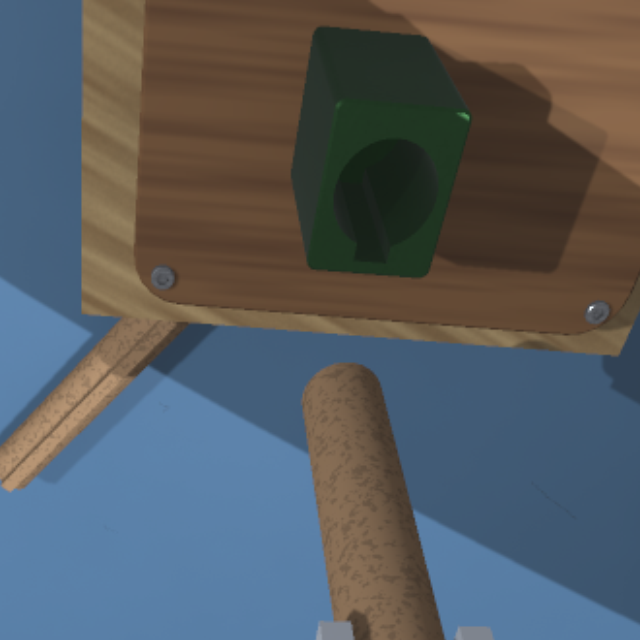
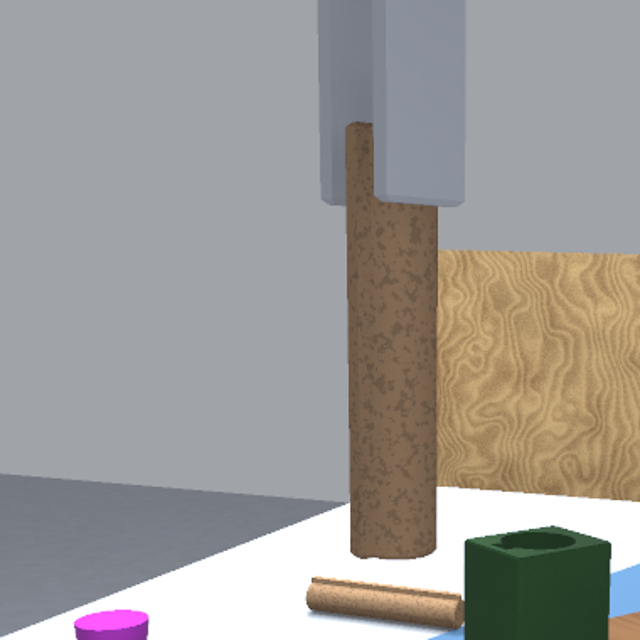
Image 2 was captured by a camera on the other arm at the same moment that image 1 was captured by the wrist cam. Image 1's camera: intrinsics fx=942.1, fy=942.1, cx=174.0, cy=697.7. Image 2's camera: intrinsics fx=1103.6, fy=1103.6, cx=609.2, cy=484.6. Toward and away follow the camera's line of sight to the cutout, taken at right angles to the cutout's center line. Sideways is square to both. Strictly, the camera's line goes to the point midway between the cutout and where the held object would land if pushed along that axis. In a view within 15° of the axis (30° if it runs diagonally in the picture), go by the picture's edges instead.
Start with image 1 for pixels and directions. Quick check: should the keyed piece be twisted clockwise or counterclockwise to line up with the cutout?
clockwise

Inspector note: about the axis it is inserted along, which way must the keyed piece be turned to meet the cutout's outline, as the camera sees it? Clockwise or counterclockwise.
clockwise

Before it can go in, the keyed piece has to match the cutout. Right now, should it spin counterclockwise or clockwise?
clockwise

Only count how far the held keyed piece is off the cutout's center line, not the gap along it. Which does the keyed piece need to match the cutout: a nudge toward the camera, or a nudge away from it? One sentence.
It needs a nudge toward the camera.

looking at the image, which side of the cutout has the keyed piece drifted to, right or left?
left
